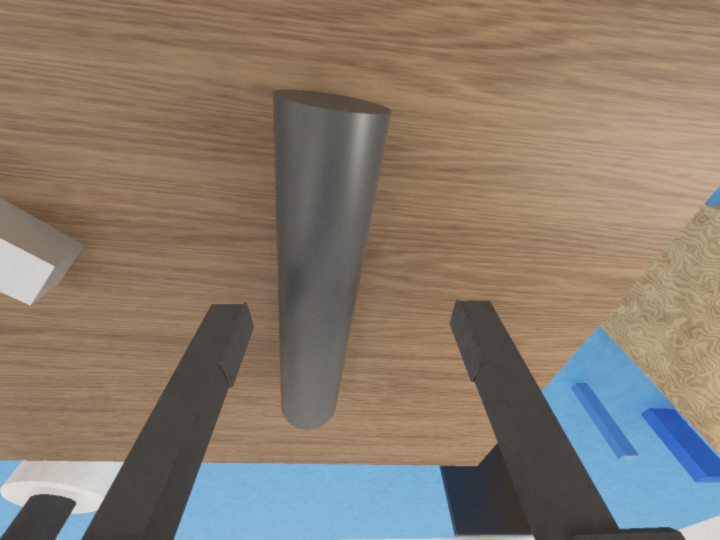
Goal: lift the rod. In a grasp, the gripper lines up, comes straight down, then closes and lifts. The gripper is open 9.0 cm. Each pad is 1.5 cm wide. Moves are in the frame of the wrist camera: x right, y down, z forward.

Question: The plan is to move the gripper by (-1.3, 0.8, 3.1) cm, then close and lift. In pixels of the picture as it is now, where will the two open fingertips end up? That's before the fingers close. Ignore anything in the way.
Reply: (248, 320) and (411, 318)

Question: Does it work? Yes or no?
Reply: Yes

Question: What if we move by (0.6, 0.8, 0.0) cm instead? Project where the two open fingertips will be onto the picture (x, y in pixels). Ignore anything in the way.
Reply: (263, 331) and (464, 328)

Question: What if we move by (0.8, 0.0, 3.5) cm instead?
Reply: (288, 305) and (446, 302)

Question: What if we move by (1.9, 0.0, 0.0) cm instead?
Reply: (294, 314) and (495, 311)

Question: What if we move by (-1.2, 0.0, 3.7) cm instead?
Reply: (253, 304) and (410, 302)
